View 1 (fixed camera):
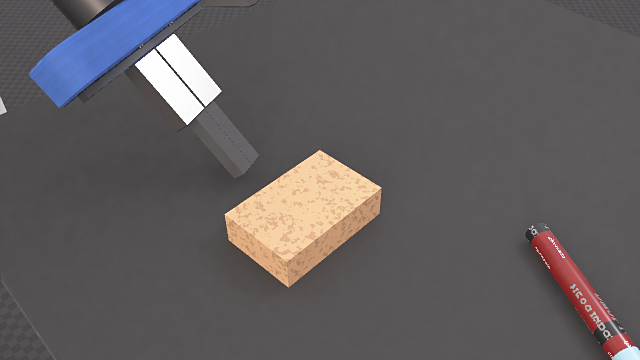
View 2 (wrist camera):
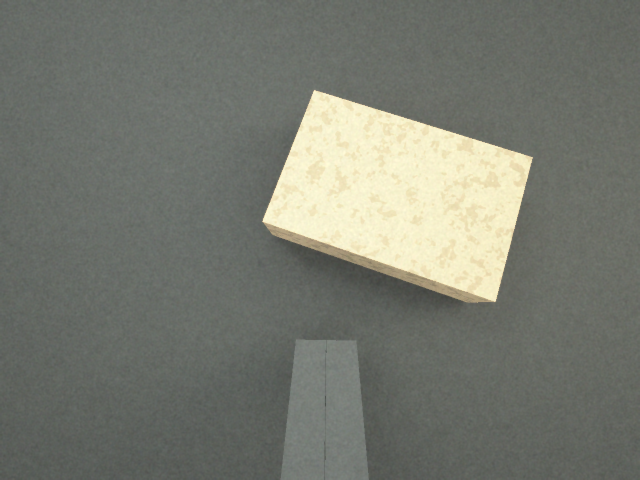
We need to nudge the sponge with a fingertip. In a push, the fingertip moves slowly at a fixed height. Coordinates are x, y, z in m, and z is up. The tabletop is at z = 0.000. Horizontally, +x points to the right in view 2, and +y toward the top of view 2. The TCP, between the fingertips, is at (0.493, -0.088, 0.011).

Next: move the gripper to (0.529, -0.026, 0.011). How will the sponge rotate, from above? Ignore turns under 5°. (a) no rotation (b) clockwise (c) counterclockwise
c

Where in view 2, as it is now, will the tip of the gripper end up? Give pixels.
(407, 201)

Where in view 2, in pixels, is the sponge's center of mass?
(392, 199)

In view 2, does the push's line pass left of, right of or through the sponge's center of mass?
Right of it

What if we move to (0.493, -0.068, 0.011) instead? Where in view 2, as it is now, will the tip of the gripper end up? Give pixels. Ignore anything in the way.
(325, 299)

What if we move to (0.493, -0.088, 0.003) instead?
(326, 347)

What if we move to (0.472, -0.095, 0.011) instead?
(273, 366)
